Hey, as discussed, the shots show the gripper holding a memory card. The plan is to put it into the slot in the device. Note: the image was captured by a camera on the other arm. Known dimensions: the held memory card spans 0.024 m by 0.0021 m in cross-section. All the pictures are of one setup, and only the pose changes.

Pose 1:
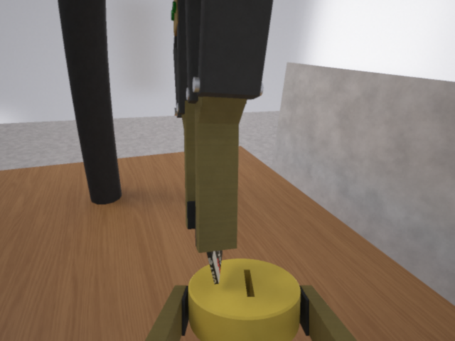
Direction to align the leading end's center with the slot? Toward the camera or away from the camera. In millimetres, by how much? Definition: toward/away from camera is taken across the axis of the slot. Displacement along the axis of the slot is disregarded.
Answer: Toward, 3.7 mm

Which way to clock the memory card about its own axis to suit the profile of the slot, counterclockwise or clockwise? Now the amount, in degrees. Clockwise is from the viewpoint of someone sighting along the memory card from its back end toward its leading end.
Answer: Counterclockwise, 4°

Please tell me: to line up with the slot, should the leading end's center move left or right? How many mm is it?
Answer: Right, 14.8 mm

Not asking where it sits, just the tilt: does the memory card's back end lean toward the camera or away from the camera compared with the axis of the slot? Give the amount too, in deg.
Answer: Toward, 13°
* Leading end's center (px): (218, 266)
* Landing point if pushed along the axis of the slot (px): (219, 277)
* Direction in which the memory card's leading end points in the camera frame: [0.18, 0.94, 0.30]

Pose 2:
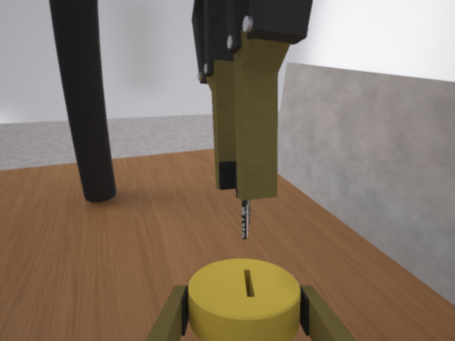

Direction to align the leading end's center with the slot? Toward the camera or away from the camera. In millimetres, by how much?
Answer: Toward, 2.7 mm

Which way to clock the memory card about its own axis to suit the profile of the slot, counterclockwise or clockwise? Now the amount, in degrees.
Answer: Counterclockwise, 9°

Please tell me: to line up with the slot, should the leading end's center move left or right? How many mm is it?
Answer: Right, 1.3 mm

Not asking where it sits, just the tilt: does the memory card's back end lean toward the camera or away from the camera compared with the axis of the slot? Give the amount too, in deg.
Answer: 0°
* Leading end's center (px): (246, 230)
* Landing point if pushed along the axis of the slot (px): (246, 279)
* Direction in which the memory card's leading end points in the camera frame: [0.01, 1.00, 0.09]

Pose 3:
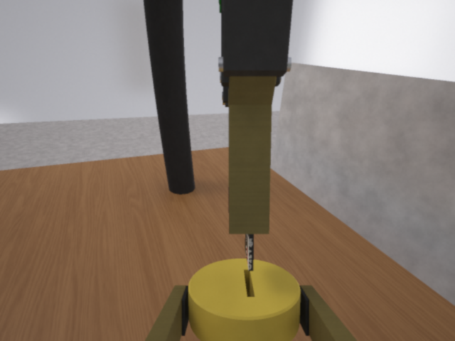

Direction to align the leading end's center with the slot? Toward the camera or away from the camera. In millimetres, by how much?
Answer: 0.0 mm

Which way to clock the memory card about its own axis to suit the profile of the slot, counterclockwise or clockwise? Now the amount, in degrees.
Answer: 0°

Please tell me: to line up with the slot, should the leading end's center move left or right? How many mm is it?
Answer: 0.0 mm

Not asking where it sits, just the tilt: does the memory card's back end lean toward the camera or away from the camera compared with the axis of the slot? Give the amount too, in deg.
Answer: 0°
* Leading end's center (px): (248, 259)
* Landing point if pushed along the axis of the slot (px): (248, 281)
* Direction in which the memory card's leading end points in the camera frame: [0.00, 1.00, 0.09]

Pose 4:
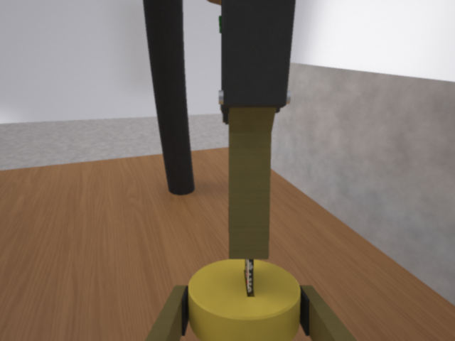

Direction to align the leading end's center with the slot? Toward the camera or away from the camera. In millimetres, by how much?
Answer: 0.0 mm

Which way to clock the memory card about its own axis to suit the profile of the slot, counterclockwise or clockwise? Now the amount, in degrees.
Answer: 0°

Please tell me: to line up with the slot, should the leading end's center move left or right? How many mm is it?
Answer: 0.0 mm

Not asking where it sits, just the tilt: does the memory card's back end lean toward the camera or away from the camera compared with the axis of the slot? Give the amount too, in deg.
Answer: 0°
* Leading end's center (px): (248, 279)
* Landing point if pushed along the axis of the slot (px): (248, 281)
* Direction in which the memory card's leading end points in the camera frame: [0.00, 1.00, 0.09]

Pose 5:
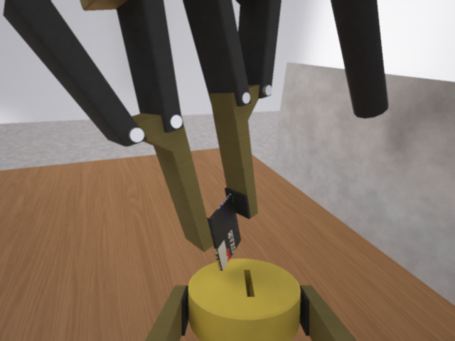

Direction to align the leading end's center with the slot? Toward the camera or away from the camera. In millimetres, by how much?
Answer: Toward, 16.0 mm

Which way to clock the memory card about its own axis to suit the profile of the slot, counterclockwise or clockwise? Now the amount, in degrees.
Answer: Counterclockwise, 28°

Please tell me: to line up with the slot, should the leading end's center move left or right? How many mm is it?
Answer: Right, 9.2 mm

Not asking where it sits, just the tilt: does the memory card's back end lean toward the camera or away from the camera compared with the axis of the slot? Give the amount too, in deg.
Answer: Toward, 20°
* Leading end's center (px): (231, 254)
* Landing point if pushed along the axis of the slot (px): (230, 266)
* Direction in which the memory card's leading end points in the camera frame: [0.17, 0.89, 0.41]

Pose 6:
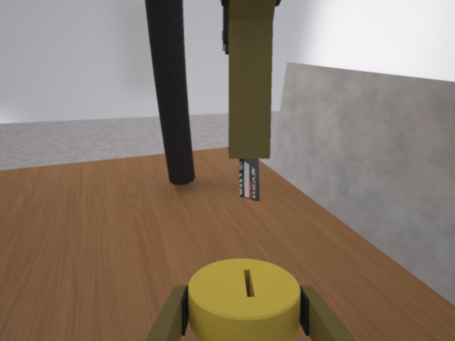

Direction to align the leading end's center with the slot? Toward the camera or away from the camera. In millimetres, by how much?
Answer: Away, 7.0 mm

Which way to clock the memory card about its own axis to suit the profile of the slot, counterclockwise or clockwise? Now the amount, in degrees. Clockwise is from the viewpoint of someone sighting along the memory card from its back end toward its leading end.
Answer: Counterclockwise, 22°

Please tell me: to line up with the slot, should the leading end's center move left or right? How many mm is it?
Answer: Left, 0.6 mm

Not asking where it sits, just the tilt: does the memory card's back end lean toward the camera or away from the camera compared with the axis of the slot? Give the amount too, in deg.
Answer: Away, 17°
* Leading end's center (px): (250, 199)
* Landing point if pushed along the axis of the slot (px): (249, 289)
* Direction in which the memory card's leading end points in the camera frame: [0.00, 0.98, -0.20]

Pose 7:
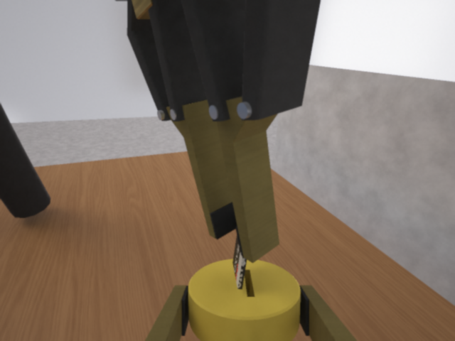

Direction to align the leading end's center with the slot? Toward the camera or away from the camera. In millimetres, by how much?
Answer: Toward, 0.1 mm

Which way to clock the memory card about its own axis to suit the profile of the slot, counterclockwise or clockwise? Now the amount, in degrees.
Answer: Clockwise, 4°

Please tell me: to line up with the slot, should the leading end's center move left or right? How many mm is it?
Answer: Right, 5.8 mm

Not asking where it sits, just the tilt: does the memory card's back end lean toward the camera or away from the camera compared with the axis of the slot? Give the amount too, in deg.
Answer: Toward, 1°
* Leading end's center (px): (236, 275)
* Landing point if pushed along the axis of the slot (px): (236, 281)
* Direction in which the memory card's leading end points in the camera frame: [-0.14, 0.98, 0.12]
